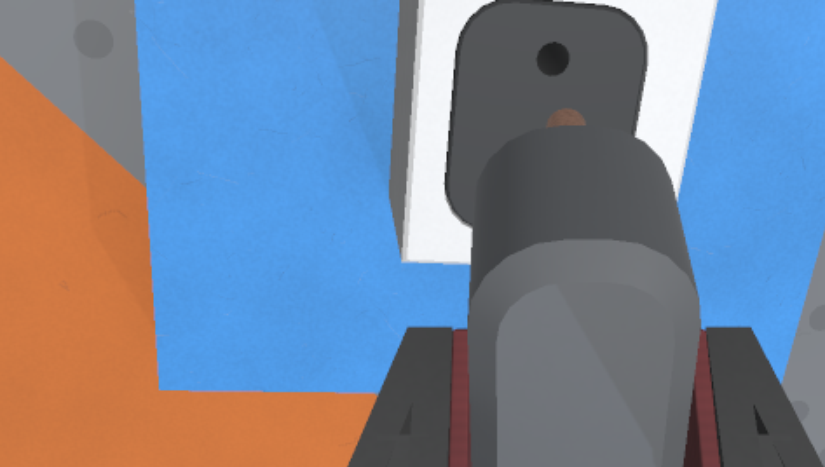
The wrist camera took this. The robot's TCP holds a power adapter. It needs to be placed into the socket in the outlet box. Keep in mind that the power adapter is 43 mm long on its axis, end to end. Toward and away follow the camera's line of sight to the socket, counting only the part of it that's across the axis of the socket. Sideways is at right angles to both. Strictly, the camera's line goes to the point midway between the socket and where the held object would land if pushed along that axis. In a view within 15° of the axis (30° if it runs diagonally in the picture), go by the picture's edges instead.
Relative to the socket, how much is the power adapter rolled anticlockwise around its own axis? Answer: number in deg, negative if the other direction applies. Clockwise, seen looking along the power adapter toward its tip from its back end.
+7.0
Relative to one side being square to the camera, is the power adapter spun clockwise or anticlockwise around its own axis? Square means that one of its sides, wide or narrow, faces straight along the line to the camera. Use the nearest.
Clockwise
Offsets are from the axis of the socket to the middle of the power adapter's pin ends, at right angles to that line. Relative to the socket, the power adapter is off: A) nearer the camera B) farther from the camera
A
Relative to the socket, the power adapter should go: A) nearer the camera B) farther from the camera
B
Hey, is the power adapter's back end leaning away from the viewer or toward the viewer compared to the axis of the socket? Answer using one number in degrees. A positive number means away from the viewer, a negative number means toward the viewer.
+0.8
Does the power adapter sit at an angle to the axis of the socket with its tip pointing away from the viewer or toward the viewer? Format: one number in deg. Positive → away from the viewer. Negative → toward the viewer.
-0.8
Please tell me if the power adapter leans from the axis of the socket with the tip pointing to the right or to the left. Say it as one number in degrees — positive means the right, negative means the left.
+10.9
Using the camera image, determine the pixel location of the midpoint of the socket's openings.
[544, 124]
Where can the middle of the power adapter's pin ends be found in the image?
[563, 202]
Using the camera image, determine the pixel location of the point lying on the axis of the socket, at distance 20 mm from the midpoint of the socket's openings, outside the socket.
[572, 174]
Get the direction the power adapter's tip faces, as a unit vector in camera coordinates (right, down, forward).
[0.00, -0.64, 0.77]
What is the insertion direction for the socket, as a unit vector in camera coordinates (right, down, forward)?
[-0.16, -0.55, 0.82]
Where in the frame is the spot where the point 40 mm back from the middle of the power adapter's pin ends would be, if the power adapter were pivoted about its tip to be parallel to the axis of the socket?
[654, 379]
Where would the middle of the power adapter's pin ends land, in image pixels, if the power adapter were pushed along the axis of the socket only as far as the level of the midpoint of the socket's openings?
[509, 97]
